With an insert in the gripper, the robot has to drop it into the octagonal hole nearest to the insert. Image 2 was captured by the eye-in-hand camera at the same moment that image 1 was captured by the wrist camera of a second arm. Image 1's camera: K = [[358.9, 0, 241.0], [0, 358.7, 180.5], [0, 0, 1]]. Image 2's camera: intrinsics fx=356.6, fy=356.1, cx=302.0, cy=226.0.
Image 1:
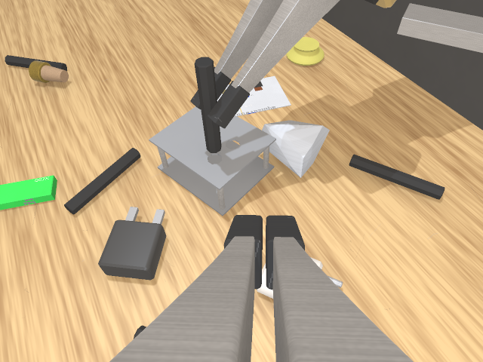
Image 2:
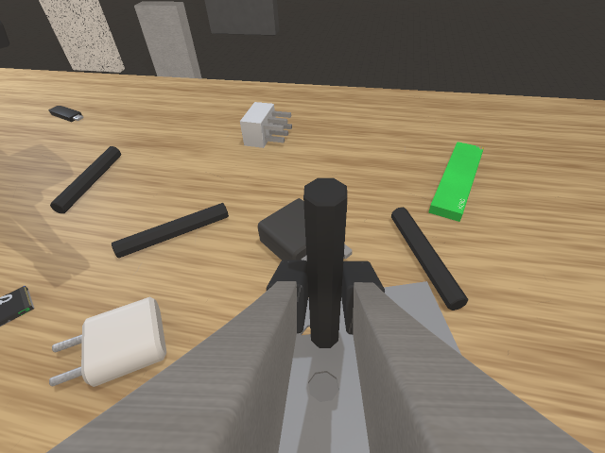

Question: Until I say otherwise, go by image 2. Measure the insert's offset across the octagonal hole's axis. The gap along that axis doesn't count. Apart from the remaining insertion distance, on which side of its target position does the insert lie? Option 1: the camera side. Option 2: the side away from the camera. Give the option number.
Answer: 1

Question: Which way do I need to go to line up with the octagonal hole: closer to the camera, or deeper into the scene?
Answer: Deeper into the scene.

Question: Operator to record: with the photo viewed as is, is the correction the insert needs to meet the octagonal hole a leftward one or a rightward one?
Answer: Leftward
